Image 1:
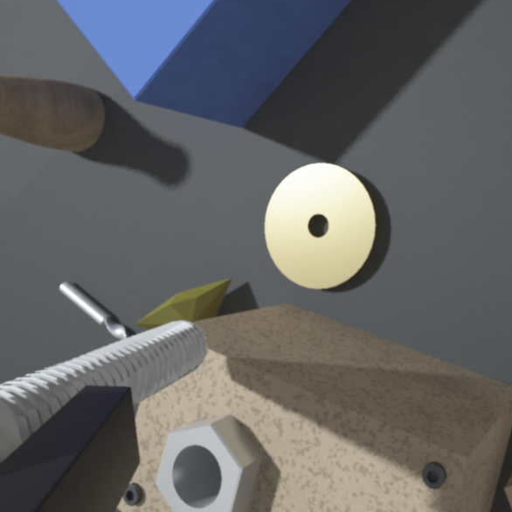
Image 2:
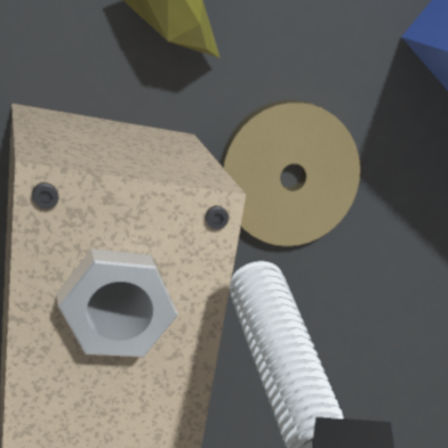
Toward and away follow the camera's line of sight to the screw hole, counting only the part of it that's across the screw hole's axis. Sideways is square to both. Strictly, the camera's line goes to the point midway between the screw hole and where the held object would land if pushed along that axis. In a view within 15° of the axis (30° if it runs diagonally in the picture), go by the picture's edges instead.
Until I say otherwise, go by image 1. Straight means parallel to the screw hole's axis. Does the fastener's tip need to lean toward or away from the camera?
It needs to lean toward the camera.
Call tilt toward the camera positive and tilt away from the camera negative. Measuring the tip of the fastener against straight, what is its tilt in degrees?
-17°
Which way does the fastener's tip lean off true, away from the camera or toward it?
Away
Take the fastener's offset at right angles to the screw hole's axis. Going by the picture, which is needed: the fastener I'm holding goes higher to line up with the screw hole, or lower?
lower
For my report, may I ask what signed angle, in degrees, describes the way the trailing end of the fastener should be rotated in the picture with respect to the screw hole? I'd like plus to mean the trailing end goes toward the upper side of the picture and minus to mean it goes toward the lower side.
+8°
